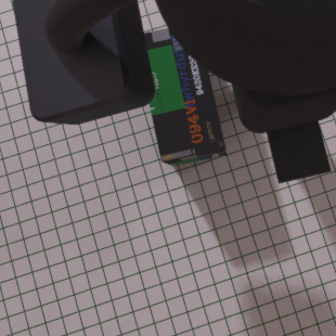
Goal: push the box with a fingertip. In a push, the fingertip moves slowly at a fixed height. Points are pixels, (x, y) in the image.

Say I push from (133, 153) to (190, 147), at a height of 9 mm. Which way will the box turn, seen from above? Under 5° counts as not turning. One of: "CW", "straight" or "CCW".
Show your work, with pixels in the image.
In the image, it goes mostly right.
The center of mass is at (184, 99). Projected to the push's height, it's at (187, 104).
The push's line passes below the center of mass.
Pushing right, below the center of mass, turns it counterclockwise.
Answer: CCW
